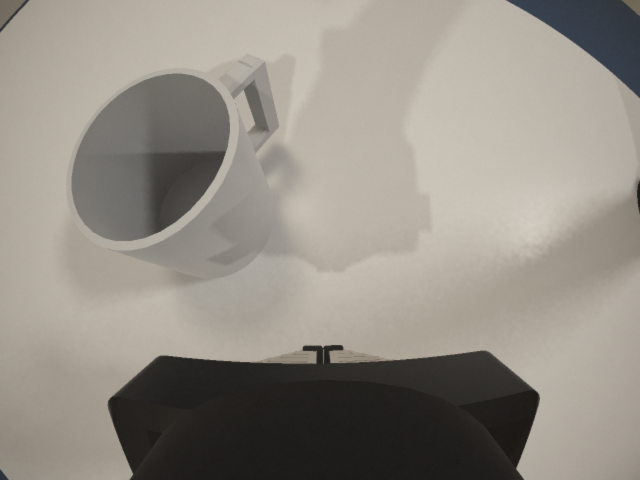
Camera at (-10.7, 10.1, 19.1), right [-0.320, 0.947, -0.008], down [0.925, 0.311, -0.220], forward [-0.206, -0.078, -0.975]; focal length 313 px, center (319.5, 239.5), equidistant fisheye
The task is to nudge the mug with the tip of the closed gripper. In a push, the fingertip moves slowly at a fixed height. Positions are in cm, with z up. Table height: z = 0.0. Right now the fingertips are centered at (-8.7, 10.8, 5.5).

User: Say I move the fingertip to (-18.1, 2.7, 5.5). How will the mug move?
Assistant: It slides, and turns counterclockwise by about 20° (seen from above).
